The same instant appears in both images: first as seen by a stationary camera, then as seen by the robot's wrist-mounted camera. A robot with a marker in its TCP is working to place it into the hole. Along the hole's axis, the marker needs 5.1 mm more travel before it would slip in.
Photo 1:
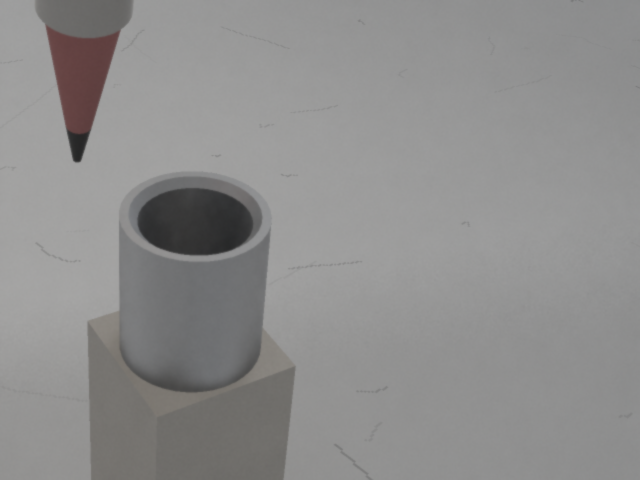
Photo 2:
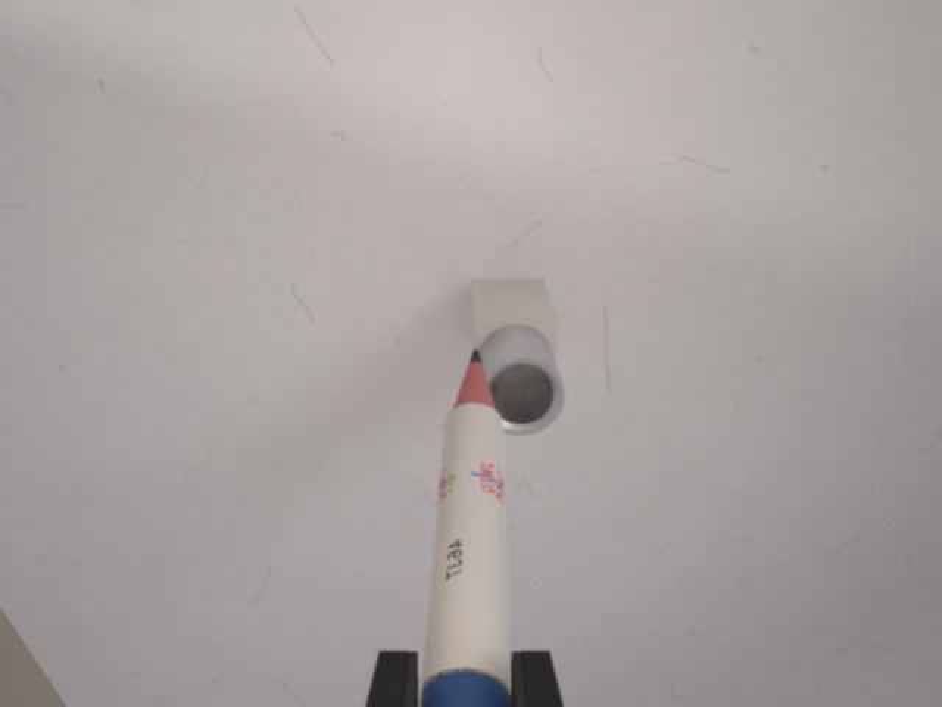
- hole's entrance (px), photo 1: [195, 214]
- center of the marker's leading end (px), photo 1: [77, 159]
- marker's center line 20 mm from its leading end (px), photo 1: [80, 79]
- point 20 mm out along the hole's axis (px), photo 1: [199, 123]
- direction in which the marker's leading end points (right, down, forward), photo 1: [-0.17, 0.66, 0.73]
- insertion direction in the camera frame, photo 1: [-0.09, 0.79, 0.60]
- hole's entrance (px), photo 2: [521, 397]
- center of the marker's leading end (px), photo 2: [476, 351]
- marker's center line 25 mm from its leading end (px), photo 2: [474, 400]
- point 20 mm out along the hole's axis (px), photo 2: [526, 427]
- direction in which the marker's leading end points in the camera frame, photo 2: [0.03, -0.56, 0.83]
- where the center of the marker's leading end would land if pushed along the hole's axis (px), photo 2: [475, 345]
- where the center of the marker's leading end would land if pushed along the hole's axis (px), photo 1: [77, 181]

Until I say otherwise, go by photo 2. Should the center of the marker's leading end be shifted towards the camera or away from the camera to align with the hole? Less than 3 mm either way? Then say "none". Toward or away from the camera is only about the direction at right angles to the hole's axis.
away

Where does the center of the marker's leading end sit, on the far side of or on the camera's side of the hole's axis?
camera's side

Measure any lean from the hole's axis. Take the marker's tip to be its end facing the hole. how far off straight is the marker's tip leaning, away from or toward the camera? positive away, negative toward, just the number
-11°

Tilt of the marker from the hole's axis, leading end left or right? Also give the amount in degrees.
3° right

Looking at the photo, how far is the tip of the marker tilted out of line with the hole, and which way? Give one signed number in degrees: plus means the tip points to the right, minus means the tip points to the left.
3°
